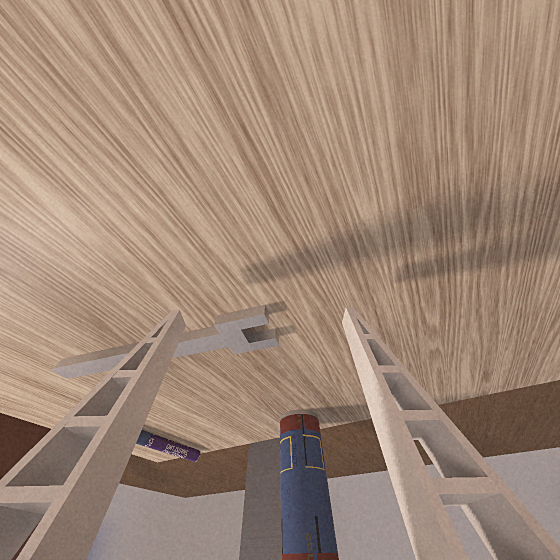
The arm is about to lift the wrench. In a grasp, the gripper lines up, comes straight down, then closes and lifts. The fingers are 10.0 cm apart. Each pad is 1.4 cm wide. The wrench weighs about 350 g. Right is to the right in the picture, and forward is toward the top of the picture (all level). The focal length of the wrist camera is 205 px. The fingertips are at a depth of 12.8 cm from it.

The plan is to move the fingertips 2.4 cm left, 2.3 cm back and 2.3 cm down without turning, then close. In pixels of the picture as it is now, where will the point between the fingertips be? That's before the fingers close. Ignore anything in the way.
[236, 316]

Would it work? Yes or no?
Yes
